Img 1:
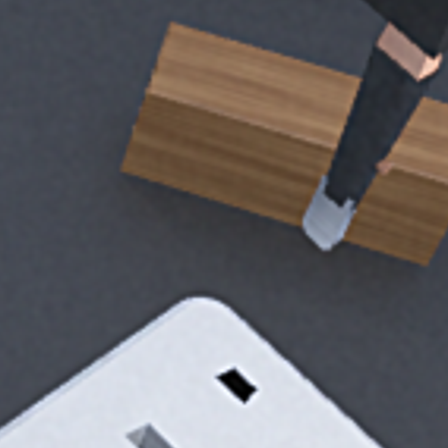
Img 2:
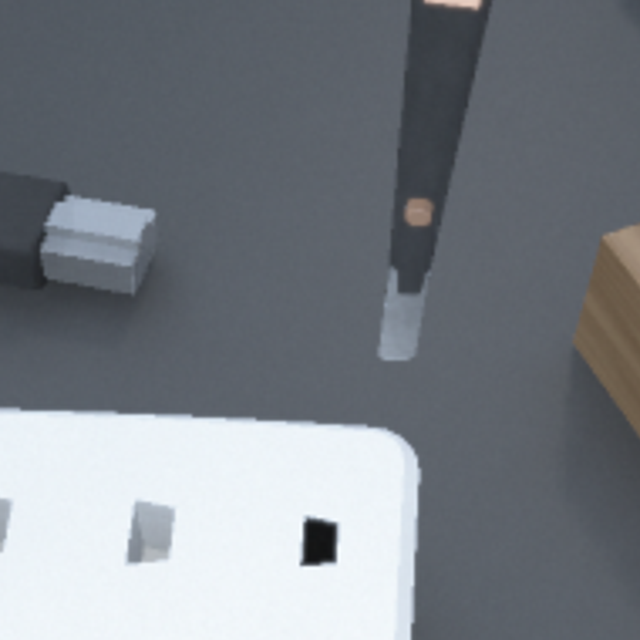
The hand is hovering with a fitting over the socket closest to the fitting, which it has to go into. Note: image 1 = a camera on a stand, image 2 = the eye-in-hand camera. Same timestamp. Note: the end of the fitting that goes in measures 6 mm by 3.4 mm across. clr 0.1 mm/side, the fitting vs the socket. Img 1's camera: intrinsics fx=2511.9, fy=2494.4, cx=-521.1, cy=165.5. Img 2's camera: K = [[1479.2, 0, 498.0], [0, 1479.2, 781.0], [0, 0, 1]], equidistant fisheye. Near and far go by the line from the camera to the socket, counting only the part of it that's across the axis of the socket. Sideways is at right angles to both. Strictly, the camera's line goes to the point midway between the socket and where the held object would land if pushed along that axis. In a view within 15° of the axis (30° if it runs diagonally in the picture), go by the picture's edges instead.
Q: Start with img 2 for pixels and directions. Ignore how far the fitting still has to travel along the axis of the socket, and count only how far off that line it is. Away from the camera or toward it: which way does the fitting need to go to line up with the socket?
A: toward
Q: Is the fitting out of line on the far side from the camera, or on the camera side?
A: On the far side from the camera, 1 mm.
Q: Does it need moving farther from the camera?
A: No.
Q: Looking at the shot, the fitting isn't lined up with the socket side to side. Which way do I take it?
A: Left
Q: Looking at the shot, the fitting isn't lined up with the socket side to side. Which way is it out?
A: Right
